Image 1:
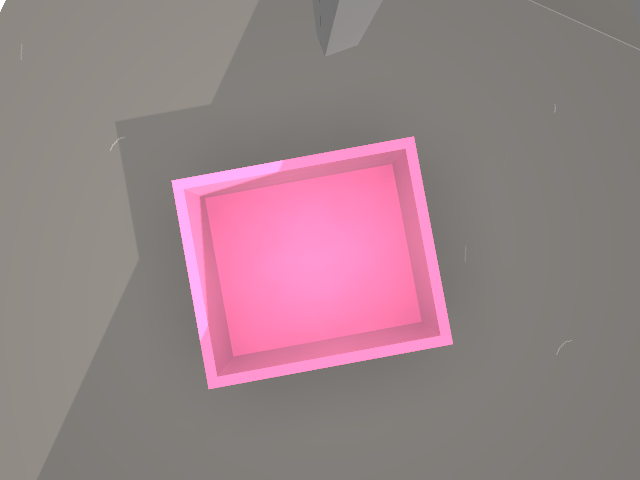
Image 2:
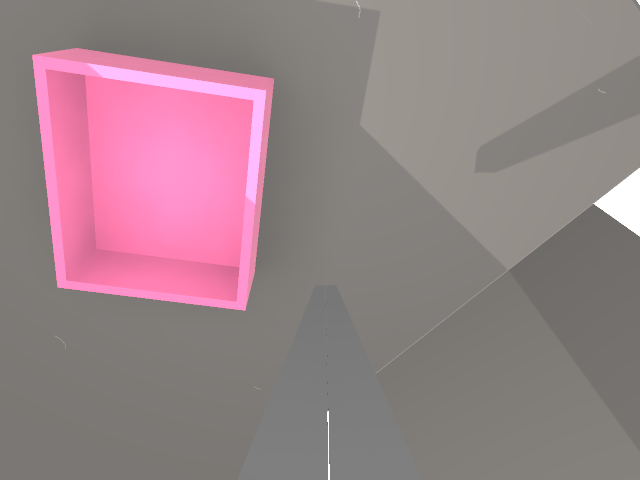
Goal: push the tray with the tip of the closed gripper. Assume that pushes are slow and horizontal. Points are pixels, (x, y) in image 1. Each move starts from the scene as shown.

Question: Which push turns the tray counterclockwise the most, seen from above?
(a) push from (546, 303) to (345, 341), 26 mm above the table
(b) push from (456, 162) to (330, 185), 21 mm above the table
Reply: (b)

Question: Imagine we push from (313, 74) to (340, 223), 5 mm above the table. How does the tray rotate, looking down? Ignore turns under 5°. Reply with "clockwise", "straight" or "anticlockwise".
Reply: clockwise

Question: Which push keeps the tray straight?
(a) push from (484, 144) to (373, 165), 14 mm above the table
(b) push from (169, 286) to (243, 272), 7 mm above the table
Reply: (b)
